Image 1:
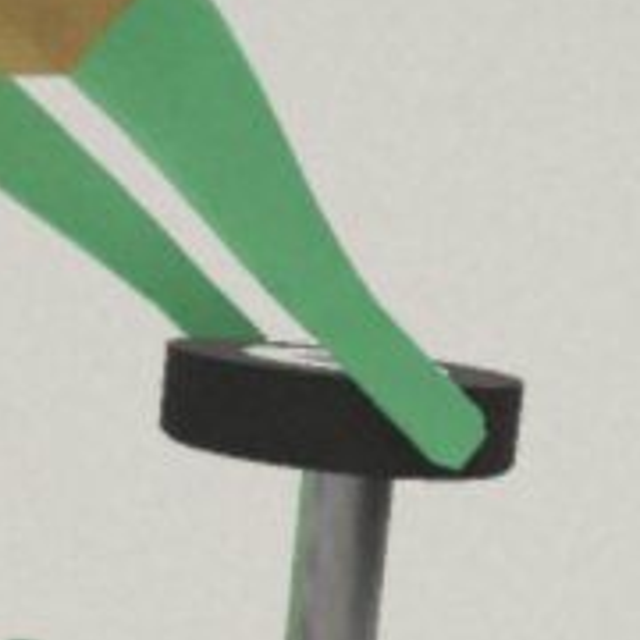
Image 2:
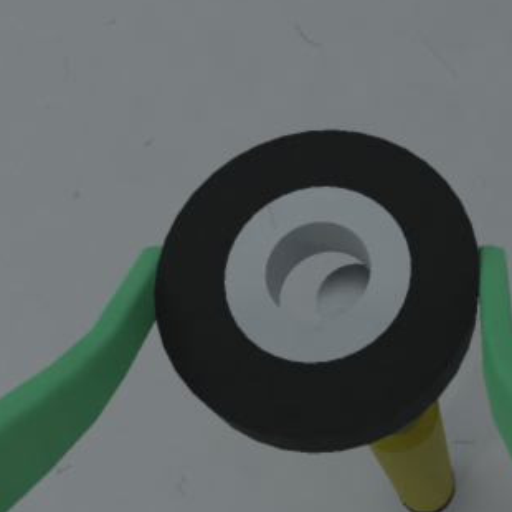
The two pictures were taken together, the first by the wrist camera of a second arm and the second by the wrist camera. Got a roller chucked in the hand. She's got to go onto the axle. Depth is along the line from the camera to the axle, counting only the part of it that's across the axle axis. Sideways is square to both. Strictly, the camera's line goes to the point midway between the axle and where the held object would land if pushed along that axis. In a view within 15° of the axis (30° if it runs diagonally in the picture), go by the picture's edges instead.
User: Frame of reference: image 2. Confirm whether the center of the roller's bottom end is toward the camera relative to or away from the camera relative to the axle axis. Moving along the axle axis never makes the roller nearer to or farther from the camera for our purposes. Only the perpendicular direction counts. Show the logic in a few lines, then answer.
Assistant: Image 2: lower end at (328, 297), axle at (354, 299)
Image 1: lower end at (336, 451), axle at (349, 462)
Let g be the gap along the axis, d the offset away from image 2's camera, and s the offset to the right in image 2
s ≈ -2.7 mm
In image 2 it looks 1.5 mm out along the axis: 0.36 g + 0.93 d + 0.03 s = 1.5
In image 1 it looks 1.0 mm out along the axis: 1.0 g + 0.07 d - 0.05 s = 1.0
Solving: g = 0.8 mm, d = 1.4 mm
Answer: away
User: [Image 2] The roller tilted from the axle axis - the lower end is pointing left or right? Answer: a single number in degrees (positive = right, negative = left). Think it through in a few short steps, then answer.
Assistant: Lower end at (328, 297)
10 mm back along its center line: (317, 267)
If it were straight, that would be at (314, 266)
The difference has a component of 2.4 px right
At about 9.21 px/mm, that's 2.4 / 9.21 = 0.3 mm
Its top leans asin(0.3 / 10) = 2° that way, so its lower end points left
Answer: -2
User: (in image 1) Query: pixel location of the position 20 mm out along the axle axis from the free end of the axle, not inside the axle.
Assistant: (369, 261)
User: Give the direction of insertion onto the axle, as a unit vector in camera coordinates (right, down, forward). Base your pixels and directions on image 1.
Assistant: [-0.11, 0.98, 0.16]
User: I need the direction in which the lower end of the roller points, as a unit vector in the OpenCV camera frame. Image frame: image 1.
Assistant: [-0.11, 0.97, 0.19]
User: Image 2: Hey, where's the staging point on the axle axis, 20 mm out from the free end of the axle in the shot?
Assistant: (328, 233)
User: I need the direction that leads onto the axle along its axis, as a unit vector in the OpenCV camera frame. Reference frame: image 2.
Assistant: [0.03, 0.50, 0.86]
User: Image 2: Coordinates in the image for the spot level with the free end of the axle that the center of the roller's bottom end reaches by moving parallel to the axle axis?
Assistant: (329, 299)
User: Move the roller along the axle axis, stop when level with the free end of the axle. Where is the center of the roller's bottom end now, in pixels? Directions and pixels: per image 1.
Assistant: (335, 459)
